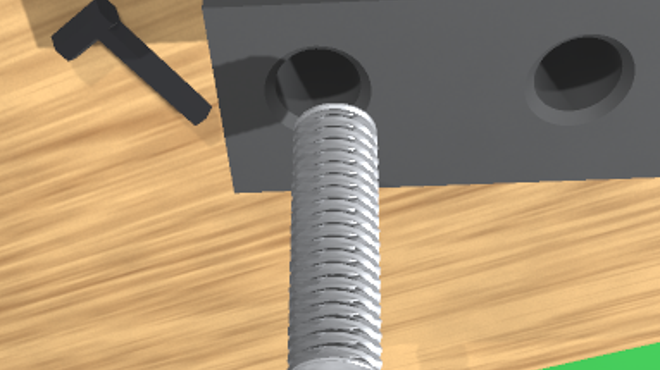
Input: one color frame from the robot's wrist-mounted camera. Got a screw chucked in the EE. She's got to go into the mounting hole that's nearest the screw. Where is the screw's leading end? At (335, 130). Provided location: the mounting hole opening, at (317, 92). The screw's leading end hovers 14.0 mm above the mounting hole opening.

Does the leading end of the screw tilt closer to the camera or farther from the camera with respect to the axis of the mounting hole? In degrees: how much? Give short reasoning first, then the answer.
If it were straight, the screw would be seen about 40° from end-on
It's seen about 49° from end-on
Its rear end leans 49 - 40 = 9° farther from the camera, so its leading end points closer to the camera
Answer: 9° closer
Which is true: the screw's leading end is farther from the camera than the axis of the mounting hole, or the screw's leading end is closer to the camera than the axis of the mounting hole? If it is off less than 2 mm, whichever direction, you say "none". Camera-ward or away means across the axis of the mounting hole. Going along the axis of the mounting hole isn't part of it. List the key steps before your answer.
Leading end at (335, 130), mounting hole at (317, 92)
Gap along the axis ≈ 14.0 mm
Pushed straight in, it lands at (334, 81)
Its miss has a component of 11.1 px closer to the camera
Scale that way ≈ 4.34 px/mm
Offset = 11.1 / 4.34 = 2.6 mm
Answer: closer
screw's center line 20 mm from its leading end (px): (334, 220)
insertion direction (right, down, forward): [0.00, -0.85, 0.53]
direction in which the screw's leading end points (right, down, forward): [0.00, -0.92, 0.40]
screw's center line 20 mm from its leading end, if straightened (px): (335, 208)
